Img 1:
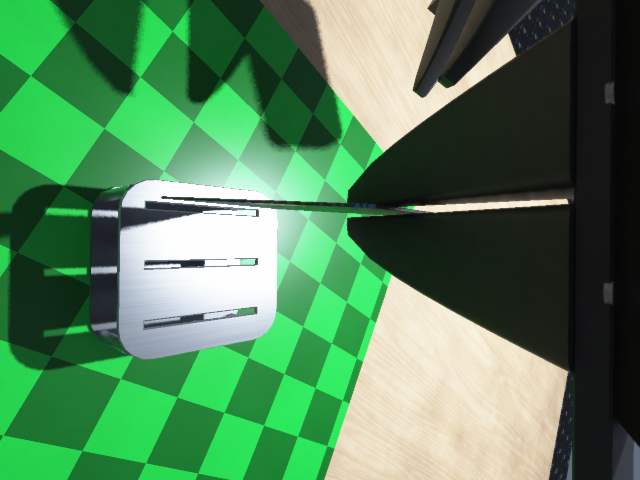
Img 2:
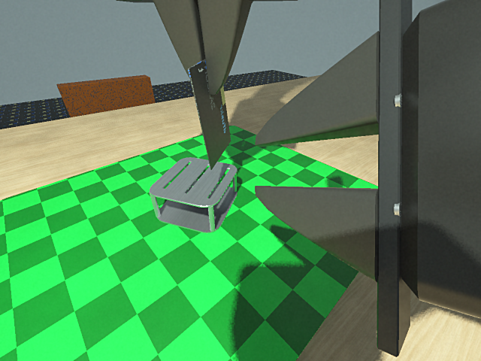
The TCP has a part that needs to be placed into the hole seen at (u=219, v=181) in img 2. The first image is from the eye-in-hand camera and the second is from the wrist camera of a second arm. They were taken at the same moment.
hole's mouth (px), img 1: (207, 209)
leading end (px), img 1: (225, 203)
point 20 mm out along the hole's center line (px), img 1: (232, 207)
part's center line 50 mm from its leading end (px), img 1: (324, 208)
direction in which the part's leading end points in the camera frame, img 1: [-0.77, -0.09, 0.63]
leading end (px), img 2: (221, 154)
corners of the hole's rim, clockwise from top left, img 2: (227, 168), (229, 168), (209, 198), (206, 197)
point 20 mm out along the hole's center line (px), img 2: (218, 165)
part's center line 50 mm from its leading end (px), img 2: (213, 105)
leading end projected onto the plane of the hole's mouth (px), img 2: (222, 177)
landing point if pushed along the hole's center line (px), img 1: (190, 207)
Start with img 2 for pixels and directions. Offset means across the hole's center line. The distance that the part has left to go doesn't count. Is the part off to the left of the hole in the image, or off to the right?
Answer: It's off to the right.
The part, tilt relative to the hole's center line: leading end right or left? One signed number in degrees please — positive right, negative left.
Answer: 7
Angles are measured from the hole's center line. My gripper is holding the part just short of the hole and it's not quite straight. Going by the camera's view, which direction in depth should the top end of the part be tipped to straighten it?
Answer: Away from the camera
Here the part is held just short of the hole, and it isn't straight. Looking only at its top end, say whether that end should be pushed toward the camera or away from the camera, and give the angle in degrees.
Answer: Away from the camera, 3°
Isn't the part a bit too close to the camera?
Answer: No
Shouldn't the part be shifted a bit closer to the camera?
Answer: Yes
